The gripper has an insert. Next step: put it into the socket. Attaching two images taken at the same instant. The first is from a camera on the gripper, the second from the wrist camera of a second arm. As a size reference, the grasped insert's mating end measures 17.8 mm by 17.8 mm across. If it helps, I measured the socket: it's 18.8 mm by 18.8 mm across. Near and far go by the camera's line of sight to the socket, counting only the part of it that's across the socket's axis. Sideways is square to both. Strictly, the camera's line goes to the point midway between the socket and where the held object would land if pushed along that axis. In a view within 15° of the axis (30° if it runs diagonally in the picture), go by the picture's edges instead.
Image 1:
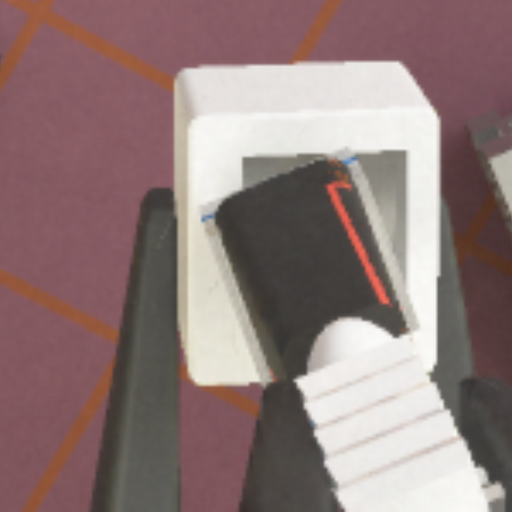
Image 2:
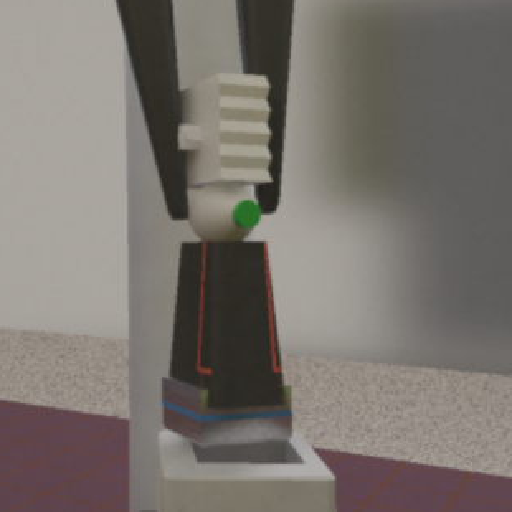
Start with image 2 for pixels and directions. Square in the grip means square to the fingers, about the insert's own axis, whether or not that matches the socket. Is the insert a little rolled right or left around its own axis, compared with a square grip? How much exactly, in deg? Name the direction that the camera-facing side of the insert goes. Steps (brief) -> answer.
Across its leading end, its midline runs from [182, 436] to [265, 431]
Square in the fingers, that would run from [179, 433] to [271, 434]
So it's rolled about 20° right
Answer: 20° right
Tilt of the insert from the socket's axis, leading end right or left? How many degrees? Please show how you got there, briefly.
Leading end at [225, 434]
50 mm back along its center line: [221, 164]
If it were straight, that would be at [222, 163]
The difference has a component of 1.2 px left
At about 5.28 px/mm, that's 1.2 / 5.28 = 0.2 mm
Its tail end leans asin(0.2 / 50) = 0° that way
Answer: 0°
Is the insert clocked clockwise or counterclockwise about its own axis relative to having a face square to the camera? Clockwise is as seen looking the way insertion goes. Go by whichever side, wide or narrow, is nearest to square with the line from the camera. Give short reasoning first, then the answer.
Across its leading end, its midline runs from [182, 436] to [265, 431]
Square to the camera, that would run from [179, 432] to [271, 435]
So it's rolled about 26° counterclockwise
Answer: counterclockwise
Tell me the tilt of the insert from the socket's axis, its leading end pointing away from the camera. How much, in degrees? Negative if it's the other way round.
-3
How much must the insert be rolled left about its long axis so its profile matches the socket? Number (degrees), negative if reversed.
20
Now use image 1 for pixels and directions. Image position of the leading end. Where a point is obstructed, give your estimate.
[299, 247]
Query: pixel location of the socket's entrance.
[325, 234]
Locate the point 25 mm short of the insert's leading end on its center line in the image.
[343, 351]
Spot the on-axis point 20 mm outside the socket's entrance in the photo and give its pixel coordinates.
[362, 321]
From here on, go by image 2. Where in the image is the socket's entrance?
[243, 449]
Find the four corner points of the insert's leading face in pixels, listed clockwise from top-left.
[165, 428], [244, 422], [289, 440], [202, 446]
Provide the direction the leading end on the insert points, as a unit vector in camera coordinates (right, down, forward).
[0.00, 0.99, -0.13]
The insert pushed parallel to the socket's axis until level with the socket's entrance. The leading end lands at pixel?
[225, 448]
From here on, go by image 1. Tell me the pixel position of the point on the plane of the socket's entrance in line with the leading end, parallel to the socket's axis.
[295, 236]
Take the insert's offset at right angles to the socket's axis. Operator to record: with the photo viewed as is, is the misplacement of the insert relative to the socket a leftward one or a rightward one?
Leftward
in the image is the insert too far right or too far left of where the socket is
too far left
